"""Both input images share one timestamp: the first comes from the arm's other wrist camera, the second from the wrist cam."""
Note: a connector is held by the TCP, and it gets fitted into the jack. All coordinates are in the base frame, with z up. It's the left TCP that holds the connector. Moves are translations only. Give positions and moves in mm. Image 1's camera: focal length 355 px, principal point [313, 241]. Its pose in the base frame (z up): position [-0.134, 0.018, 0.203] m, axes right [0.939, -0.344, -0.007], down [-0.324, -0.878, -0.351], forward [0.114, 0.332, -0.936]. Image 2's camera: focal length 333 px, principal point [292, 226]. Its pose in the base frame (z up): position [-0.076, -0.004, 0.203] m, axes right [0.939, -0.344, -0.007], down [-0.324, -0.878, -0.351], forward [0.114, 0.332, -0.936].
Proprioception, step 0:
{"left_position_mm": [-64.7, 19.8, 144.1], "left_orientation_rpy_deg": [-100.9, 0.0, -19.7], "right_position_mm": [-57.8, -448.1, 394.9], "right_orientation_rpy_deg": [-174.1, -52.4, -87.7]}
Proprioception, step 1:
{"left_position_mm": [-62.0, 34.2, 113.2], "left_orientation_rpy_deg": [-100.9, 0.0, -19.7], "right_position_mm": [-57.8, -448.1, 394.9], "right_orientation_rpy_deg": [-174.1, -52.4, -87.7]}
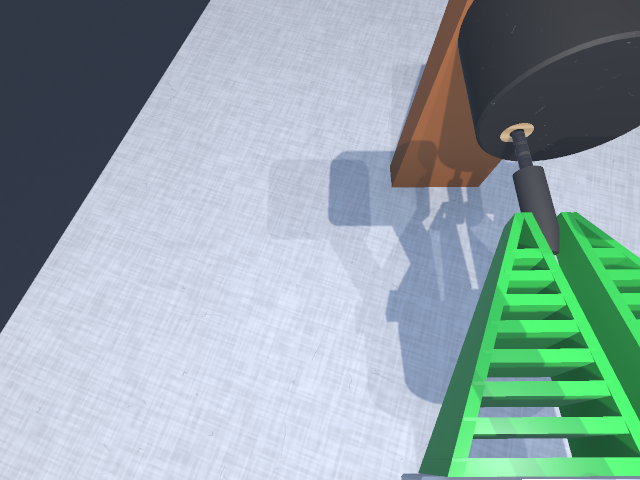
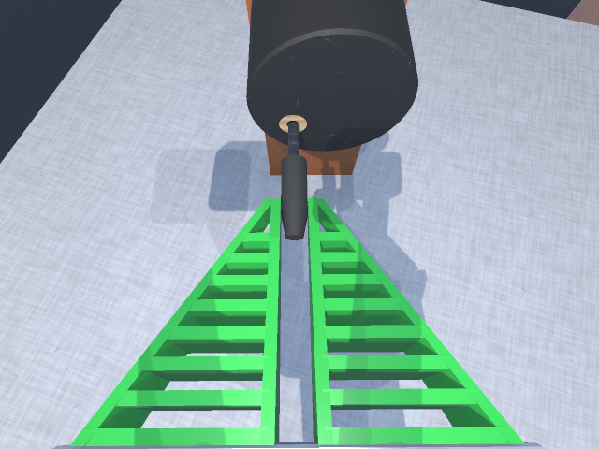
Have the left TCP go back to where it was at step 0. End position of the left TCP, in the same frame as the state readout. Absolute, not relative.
[-64.7, 19.8, 144.1]
